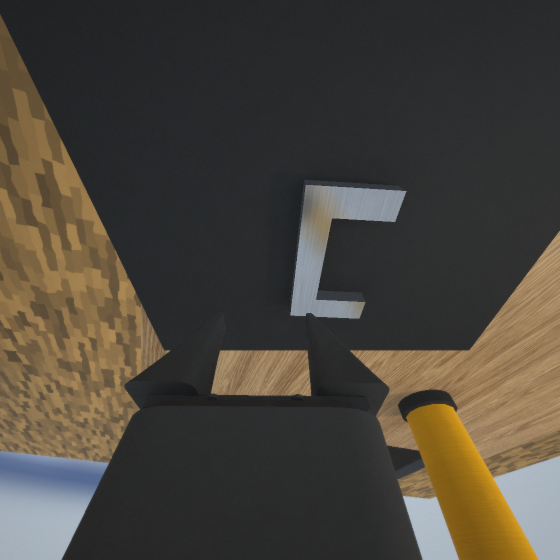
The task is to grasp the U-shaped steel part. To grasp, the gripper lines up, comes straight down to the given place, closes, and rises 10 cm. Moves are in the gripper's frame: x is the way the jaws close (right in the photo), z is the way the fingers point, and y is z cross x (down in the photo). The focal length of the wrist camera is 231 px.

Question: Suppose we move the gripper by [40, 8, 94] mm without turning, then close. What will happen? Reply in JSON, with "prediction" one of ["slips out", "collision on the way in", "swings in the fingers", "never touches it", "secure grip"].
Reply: {"prediction": "secure grip"}

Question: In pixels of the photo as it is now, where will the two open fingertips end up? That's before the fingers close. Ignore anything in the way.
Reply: [285, 256] and [337, 256]

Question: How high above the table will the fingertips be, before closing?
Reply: 9 mm
